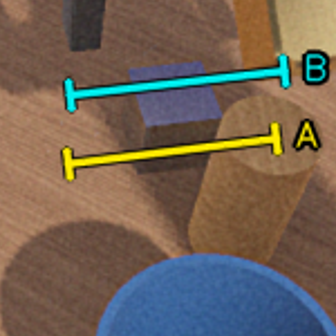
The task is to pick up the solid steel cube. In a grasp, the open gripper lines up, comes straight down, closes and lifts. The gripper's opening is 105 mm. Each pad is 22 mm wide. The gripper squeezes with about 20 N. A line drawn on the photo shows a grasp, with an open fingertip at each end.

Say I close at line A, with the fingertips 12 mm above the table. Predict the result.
It's held firmly, and lifts cleanly.
